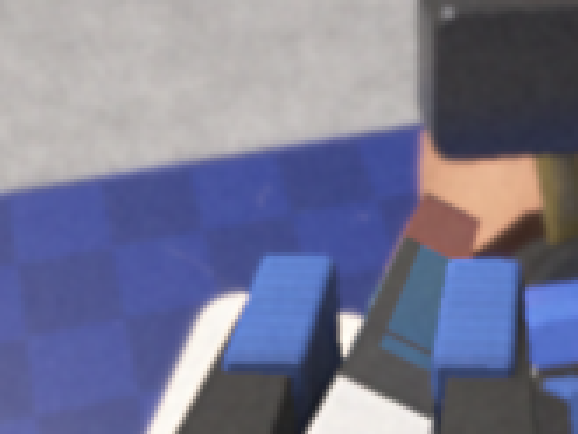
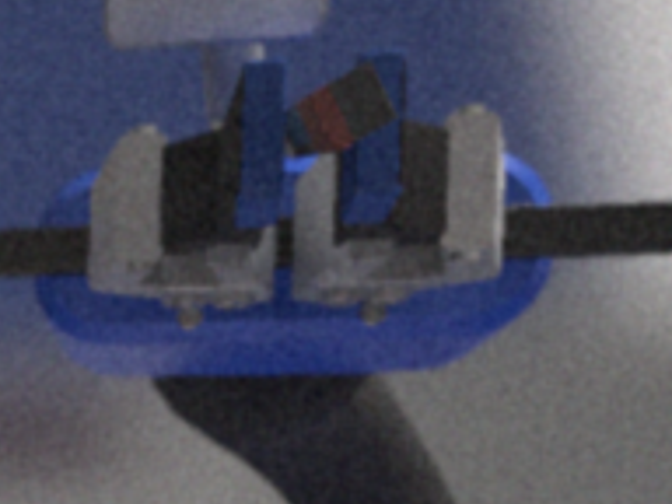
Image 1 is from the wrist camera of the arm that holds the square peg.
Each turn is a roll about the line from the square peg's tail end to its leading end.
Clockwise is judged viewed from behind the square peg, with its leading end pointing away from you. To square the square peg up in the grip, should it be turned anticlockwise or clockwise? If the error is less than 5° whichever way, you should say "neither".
Anticlockwise
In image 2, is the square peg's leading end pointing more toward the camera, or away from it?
Toward
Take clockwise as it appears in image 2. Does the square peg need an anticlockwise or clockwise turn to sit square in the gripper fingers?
Clockwise
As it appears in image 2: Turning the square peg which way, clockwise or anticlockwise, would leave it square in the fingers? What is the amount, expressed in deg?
27° clockwise
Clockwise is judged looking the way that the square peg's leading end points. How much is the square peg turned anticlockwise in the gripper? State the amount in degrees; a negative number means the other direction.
-27
